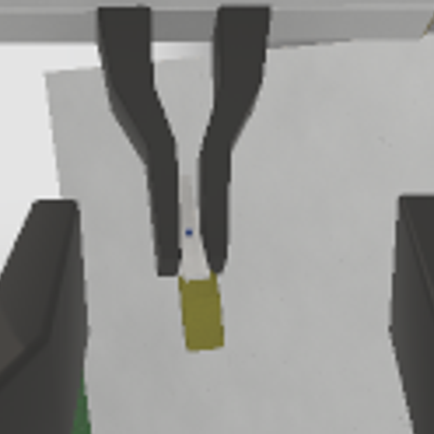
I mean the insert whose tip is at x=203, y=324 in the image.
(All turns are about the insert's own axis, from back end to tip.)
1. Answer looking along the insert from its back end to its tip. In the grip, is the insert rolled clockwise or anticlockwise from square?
clockwise
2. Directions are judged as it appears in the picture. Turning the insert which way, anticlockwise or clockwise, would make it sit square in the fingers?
clockwise
